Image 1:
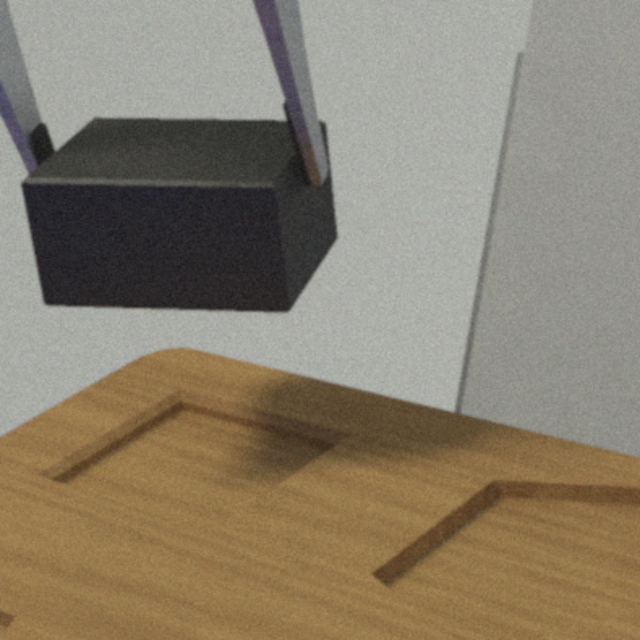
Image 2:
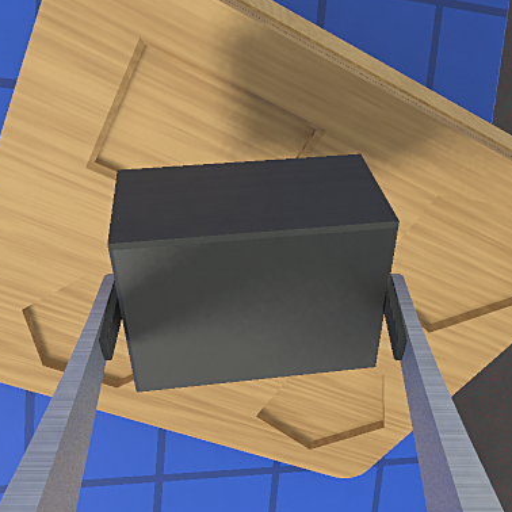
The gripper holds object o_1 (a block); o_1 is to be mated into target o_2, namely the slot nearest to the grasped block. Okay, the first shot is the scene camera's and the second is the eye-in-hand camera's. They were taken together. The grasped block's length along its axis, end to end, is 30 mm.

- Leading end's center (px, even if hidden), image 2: [243, 233]
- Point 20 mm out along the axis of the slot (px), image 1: [173, 382]
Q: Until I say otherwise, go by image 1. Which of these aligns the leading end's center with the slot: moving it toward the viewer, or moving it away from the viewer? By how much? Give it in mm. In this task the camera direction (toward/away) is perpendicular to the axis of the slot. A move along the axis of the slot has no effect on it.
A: 3.8 mm away
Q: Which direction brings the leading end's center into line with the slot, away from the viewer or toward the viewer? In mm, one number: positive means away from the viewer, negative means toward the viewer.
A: 3.8
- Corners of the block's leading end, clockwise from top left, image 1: [114, 237], [333, 242], [287, 312], [49, 306]
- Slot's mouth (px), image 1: [193, 454]
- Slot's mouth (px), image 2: [204, 149]
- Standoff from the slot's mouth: 46.9 mm
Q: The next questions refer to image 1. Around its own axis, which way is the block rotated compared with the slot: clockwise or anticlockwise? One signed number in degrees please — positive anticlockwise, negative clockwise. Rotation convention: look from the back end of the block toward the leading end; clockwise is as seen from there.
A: 29
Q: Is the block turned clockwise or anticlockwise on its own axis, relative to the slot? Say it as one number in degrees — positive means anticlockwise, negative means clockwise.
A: 29
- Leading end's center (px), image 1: [196, 273]
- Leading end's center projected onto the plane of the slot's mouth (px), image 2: [242, 145]
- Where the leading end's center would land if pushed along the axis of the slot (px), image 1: [242, 449]
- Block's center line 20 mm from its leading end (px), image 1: [184, 191]
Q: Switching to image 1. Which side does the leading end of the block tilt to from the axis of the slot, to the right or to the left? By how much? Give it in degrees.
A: 6° left
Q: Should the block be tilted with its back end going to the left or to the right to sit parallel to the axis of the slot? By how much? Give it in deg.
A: 6° left
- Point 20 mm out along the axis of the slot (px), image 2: [201, 182]
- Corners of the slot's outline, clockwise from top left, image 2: [144, 46], [317, 132], [252, 231], [93, 165]
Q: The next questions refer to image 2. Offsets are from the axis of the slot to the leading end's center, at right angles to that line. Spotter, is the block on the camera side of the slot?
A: Yes
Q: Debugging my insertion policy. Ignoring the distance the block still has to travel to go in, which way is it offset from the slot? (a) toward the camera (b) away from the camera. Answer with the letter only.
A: a
